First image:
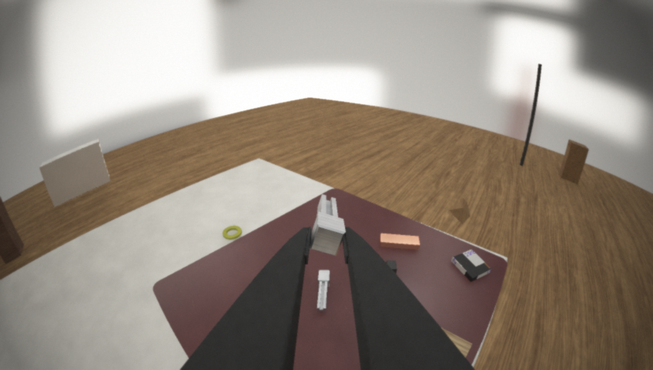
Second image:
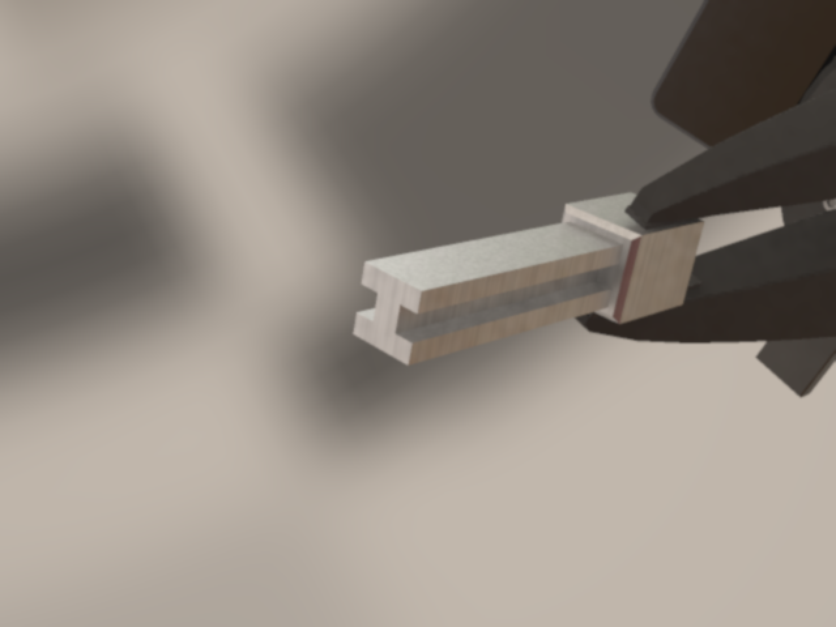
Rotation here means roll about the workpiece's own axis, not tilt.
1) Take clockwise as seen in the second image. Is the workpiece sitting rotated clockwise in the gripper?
No
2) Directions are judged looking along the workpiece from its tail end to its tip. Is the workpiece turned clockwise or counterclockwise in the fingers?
Clockwise
